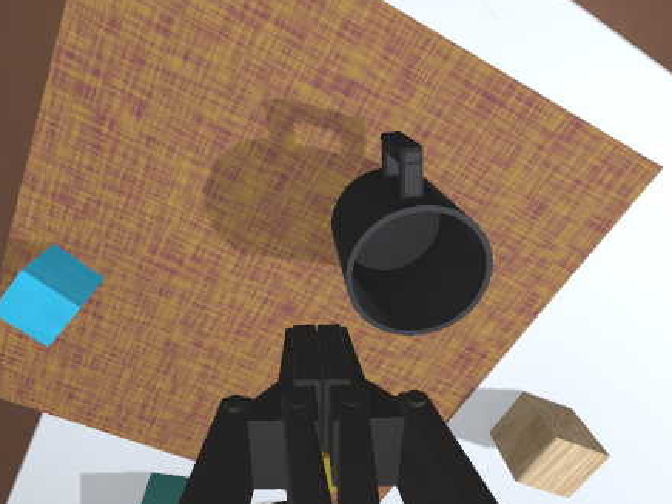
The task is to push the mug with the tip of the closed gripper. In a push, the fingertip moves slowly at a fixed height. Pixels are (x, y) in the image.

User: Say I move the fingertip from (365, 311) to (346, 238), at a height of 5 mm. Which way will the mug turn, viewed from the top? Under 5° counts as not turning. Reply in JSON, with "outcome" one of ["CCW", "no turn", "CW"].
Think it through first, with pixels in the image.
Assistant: In the image, it goes mostly up.
The center of mass is at (398, 232). Projected to the push's height, it's at (388, 216).
The push's line passes left of the center of mass.
Pushing up, left of the center of mass, turns it clockwise.
Answer: {"outcome": "CW"}
